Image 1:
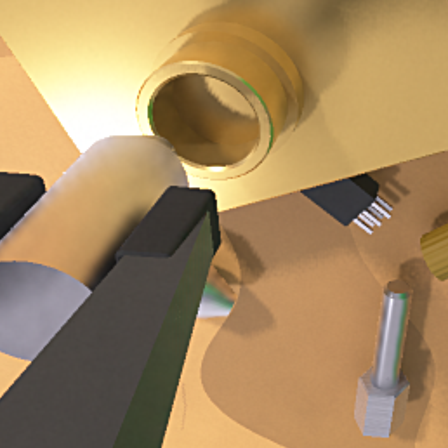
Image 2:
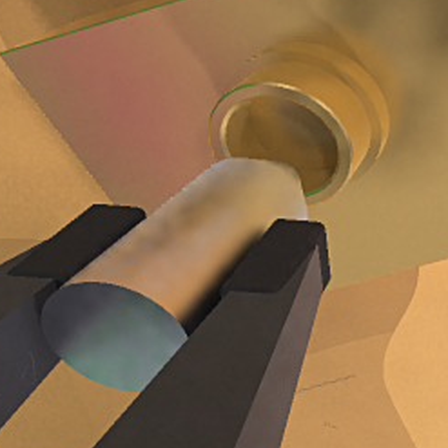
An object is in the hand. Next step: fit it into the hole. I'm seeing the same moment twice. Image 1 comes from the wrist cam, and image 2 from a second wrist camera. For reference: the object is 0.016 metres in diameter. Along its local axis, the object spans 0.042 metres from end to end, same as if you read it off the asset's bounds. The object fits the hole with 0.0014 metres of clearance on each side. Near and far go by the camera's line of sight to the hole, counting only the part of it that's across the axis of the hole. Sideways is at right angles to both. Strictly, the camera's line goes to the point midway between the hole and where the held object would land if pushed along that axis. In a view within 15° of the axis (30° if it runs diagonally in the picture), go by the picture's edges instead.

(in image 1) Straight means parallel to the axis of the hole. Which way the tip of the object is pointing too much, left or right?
It points too much to the left.
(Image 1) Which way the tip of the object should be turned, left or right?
It should be turned to the right.
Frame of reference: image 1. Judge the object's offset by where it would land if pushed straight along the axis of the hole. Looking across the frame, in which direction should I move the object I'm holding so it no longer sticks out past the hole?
To the right.
